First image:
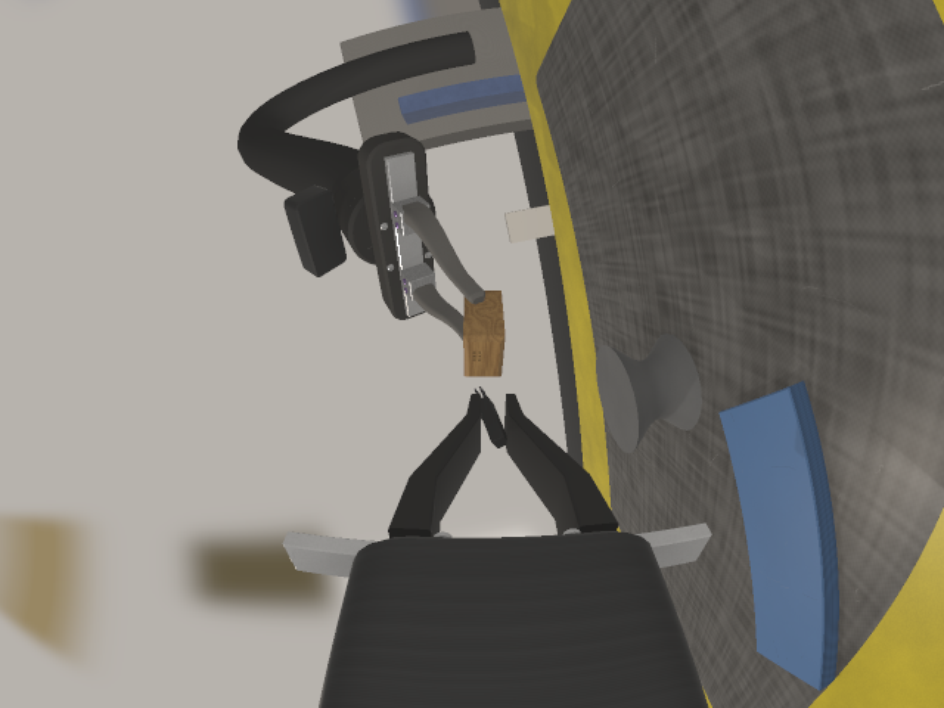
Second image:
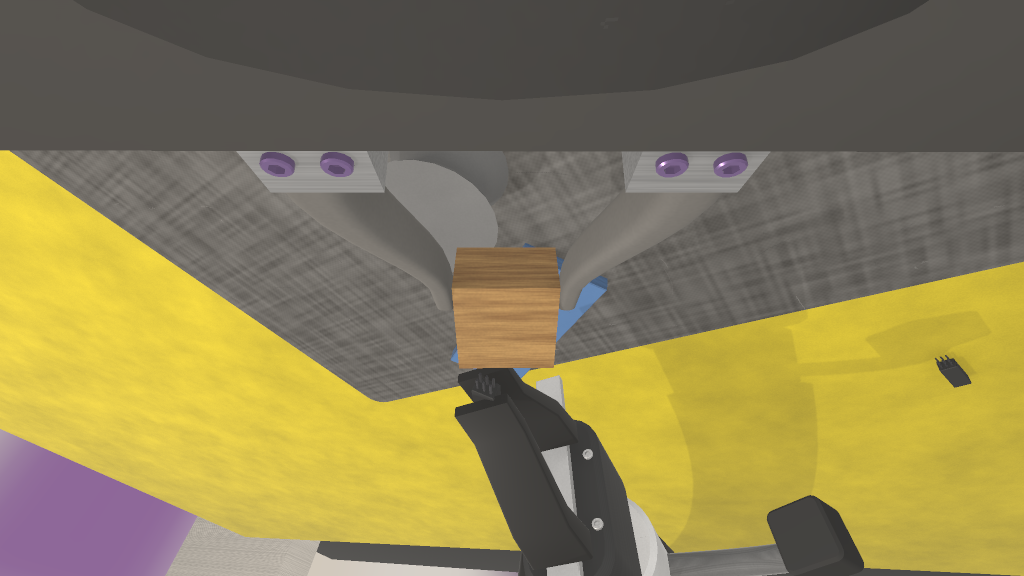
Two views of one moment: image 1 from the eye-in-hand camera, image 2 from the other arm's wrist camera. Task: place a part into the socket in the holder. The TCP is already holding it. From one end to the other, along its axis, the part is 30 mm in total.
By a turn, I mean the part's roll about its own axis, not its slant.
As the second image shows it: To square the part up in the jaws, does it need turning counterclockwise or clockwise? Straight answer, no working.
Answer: Counterclockwise
